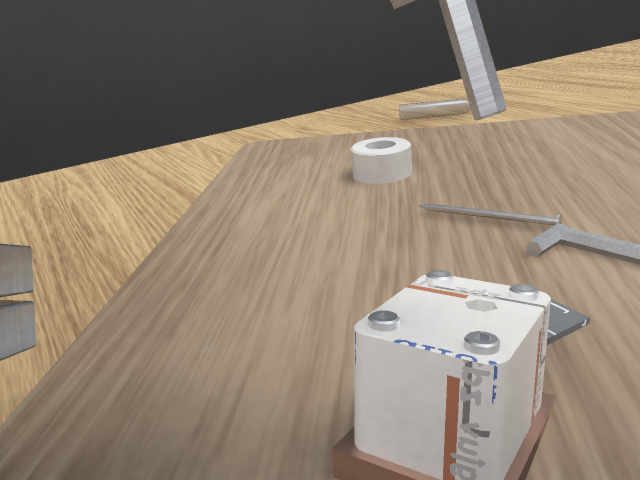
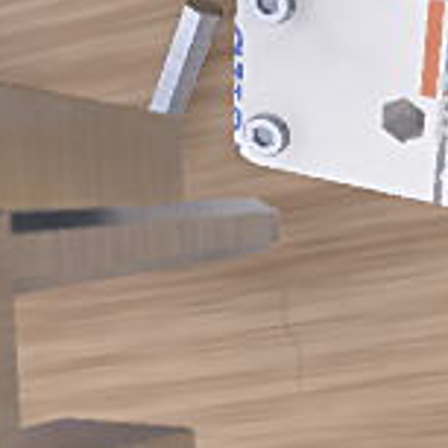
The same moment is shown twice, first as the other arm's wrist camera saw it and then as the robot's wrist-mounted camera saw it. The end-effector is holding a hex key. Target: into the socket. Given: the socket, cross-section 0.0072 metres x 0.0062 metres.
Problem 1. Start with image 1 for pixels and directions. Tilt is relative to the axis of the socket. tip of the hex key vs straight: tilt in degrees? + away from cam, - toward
-5°
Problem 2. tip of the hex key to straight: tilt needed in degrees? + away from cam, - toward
+5°
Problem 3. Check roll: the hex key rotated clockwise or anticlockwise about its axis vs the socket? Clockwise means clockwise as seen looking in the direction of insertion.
anticlockwise
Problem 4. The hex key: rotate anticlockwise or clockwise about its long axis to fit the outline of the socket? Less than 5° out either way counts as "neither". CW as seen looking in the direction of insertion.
clockwise
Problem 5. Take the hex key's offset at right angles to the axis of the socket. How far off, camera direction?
1.0 mm too close to the camera.
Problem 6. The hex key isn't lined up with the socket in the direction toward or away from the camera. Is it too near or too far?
Too near
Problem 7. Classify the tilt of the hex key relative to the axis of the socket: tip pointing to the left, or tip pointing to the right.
right
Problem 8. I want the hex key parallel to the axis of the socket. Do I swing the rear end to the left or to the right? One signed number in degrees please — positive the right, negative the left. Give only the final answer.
19
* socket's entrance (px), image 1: (481, 305)
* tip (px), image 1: (490, 115)
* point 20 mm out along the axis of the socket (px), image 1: (486, 215)
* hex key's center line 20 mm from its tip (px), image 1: (461, 15)
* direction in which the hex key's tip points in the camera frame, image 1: [0.31, 0.95, 0.09]
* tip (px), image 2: (256, 225)
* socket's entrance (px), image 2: (403, 120)
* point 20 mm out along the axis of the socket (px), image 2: (343, 166)
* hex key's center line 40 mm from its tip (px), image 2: (7, 254)
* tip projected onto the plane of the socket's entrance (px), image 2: (396, 119)
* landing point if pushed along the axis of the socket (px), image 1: (479, 307)
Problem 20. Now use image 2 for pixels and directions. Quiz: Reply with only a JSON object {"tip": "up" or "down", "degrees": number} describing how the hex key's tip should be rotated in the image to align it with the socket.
{"tip": "up", "degrees": 20}
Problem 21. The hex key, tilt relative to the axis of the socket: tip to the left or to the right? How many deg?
left, 3°
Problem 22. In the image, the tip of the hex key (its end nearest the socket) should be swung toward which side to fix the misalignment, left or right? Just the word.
right
